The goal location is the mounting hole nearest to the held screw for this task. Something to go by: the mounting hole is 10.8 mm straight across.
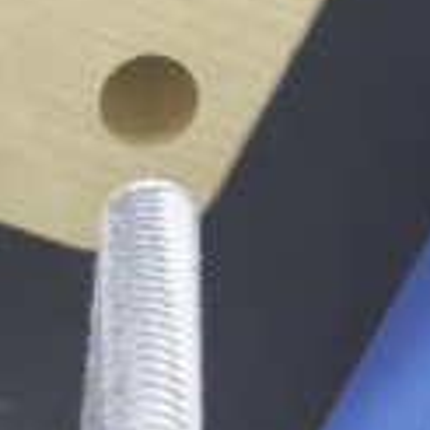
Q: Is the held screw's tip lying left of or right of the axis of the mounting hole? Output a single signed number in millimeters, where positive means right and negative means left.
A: -0.8
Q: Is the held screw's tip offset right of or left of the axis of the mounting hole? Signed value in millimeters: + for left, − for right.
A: 0.8
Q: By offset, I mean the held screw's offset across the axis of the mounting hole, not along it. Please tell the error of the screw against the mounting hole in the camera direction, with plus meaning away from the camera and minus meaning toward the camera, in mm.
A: +5.1 mm
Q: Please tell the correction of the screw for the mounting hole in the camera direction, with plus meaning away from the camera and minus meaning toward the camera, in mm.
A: -5.1 mm
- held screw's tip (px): [149, 220]
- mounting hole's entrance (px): [148, 102]
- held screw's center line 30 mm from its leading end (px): [142, 398]
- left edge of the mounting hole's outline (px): [98, 108]
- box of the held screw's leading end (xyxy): [102, 177, 197, 261]
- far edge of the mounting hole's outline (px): [152, 147]
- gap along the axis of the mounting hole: 16.2 mm
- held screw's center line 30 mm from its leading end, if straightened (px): [162, 401]
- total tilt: 3.3 degrees
